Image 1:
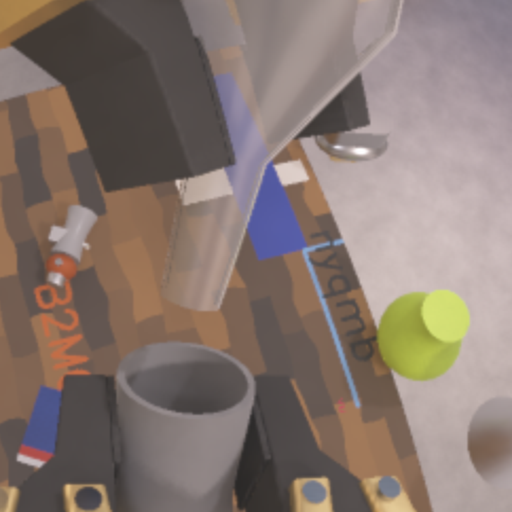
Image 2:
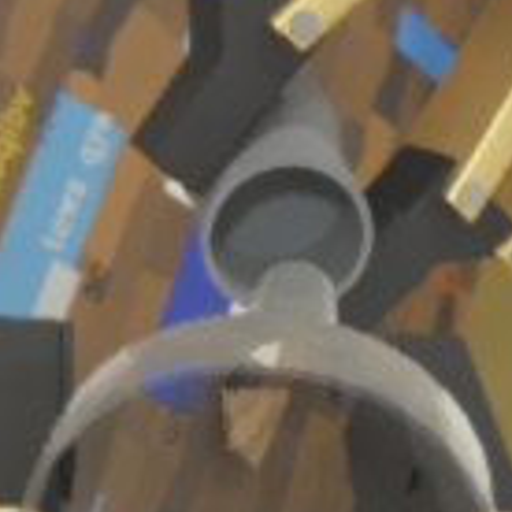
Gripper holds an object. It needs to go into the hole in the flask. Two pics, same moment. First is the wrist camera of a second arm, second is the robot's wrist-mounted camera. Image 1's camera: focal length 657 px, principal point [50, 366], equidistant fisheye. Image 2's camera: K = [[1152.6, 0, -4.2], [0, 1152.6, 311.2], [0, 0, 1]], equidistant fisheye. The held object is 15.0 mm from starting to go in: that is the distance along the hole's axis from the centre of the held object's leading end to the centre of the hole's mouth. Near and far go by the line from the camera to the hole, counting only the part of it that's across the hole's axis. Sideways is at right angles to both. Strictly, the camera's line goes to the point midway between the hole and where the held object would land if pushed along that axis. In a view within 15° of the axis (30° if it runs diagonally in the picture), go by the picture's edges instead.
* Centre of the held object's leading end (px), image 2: [295, 297]

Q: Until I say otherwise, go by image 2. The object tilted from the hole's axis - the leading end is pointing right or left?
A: Right

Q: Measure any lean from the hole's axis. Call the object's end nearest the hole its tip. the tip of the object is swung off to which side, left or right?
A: right

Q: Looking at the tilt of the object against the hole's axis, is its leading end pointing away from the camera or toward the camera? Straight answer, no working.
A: Away

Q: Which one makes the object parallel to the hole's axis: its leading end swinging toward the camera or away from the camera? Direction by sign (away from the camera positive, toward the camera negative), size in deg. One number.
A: -5.7
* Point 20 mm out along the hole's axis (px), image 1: [200, 278]
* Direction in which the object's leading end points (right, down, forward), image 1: [-0.17, 0.89, 0.43]
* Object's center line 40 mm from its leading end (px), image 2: [274, 451]

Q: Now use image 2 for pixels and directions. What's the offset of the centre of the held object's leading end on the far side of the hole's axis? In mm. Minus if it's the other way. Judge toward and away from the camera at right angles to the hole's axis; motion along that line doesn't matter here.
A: 1.6

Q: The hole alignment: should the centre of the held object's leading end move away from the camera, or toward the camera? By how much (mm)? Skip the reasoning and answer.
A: Toward, 1.6 mm

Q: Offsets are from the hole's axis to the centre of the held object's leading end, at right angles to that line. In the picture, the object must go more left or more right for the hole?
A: More right

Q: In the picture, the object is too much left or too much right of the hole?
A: Too much left
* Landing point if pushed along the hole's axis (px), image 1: [180, 371]
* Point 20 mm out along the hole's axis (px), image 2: [307, 300]
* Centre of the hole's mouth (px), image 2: [287, 239]
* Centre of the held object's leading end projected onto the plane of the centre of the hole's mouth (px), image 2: [281, 251]
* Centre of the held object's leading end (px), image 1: [190, 299]
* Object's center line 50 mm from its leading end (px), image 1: [257, 16]
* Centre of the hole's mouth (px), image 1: [186, 377]

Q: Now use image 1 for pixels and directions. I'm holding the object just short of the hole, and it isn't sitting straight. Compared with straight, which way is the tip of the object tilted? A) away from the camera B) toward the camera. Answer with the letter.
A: B

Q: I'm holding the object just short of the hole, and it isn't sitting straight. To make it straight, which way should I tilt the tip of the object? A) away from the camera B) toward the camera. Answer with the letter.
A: A
